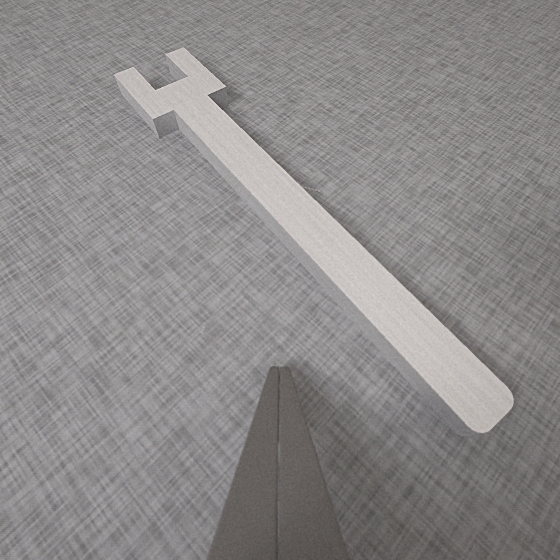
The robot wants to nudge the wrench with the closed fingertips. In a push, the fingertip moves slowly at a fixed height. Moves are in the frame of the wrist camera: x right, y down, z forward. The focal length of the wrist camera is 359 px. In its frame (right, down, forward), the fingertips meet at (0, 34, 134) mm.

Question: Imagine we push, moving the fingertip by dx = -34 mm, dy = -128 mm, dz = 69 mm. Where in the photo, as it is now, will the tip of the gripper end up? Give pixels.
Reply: (220, 113)

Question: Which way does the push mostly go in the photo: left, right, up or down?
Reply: up

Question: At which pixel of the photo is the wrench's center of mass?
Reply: (261, 183)

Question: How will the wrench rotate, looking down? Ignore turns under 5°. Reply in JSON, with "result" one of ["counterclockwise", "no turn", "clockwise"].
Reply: {"result": "clockwise"}
